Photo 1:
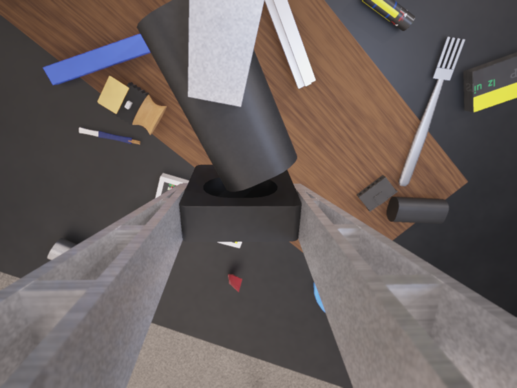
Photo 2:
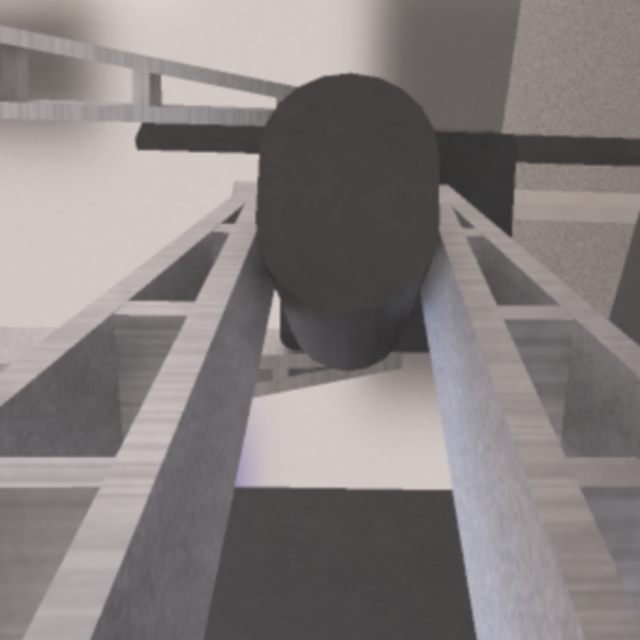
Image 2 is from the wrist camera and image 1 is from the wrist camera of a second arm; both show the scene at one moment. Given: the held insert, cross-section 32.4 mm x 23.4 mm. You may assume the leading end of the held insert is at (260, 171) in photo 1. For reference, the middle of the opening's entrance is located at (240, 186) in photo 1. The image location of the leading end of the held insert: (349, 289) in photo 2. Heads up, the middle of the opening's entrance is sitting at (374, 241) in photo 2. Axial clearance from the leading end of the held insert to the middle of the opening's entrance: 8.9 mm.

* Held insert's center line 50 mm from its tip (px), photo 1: (201, 47)
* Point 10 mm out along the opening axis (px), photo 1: (240, 164)
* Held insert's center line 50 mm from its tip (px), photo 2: (348, 216)
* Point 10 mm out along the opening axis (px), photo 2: (375, 250)
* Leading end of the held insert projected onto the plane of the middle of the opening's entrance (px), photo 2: (349, 279)
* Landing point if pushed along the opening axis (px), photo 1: (260, 190)
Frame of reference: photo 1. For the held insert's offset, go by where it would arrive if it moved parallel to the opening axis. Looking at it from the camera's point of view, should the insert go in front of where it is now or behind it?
behind
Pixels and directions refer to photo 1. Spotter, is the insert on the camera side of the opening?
Yes
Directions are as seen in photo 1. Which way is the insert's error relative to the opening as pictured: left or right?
Right
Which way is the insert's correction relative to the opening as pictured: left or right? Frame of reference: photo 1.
Left
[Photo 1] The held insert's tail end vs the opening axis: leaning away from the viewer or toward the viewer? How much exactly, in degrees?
Toward, 1.3 degrees
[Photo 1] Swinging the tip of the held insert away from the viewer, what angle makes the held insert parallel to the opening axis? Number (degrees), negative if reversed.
-1.3
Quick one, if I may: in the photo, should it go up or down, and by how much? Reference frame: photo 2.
Up, 8.1 mm
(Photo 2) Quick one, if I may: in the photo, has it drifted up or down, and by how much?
Down, 8.1 mm
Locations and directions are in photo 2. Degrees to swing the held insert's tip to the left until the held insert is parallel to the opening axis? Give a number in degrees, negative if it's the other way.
-0.6
